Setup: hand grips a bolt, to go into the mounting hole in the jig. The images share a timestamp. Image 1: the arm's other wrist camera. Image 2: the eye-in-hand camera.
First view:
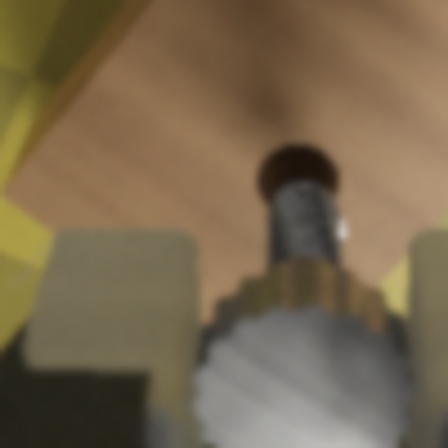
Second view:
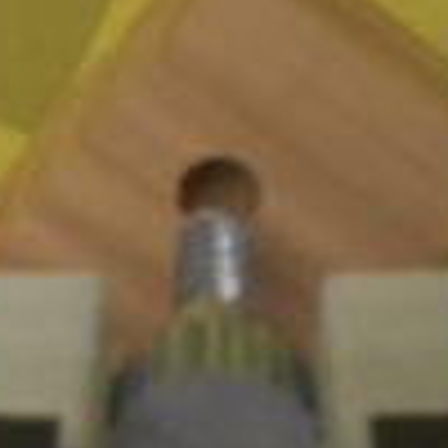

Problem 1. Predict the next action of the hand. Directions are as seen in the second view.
It's lined up and straight, so guide it straight in.
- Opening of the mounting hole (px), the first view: [298, 181]
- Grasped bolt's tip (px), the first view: [304, 214]
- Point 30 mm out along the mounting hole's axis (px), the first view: [297, 367]
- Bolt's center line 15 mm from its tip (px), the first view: [304, 305]
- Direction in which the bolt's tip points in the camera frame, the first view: [-0.01, -0.22, 0.98]
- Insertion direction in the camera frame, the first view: [-0.01, -0.22, 0.98]
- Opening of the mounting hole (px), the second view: [219, 194]
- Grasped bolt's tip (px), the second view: [213, 239]
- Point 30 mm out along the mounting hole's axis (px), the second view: [221, 410]
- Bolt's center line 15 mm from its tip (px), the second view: [213, 346]
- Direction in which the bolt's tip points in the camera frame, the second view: [-0.01, -0.31, 0.95]
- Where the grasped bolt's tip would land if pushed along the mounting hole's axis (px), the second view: [213, 197]
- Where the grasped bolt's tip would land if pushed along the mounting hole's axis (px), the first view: [304, 178]
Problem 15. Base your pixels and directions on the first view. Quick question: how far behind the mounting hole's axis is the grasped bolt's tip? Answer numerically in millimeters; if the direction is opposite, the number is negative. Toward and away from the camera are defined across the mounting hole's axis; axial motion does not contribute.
0
